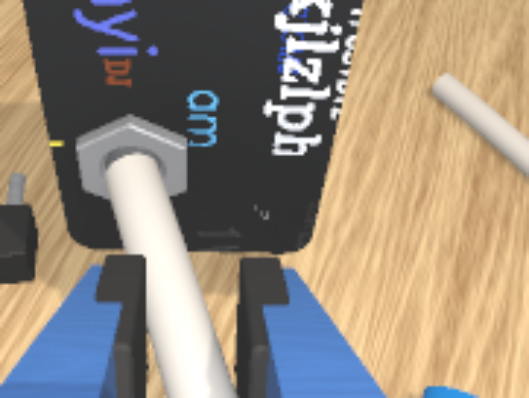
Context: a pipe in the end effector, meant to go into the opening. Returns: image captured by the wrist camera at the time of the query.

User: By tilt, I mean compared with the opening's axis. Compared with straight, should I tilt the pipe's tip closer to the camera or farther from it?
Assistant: Closer to the camera.
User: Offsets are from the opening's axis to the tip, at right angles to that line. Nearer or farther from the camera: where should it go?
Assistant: farther
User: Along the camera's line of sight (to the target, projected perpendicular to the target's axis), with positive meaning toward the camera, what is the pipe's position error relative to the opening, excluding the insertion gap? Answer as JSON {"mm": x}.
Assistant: {"mm": 1.6}
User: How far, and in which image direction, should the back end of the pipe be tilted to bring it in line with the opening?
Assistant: 16° to the left
